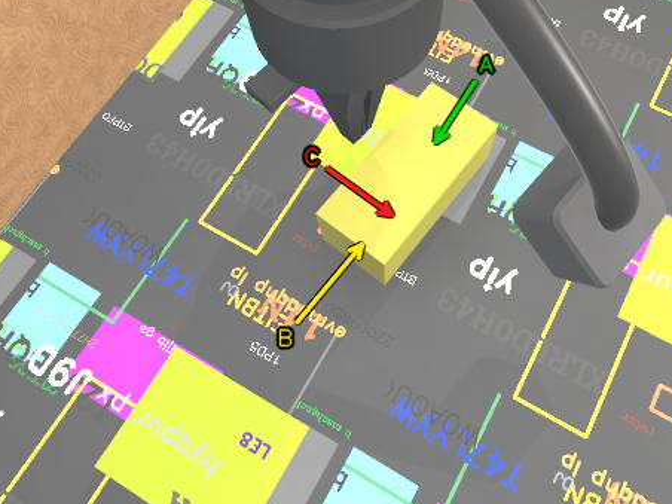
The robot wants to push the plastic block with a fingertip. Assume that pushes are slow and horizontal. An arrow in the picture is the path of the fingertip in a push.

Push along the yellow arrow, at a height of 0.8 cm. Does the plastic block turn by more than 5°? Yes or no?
No
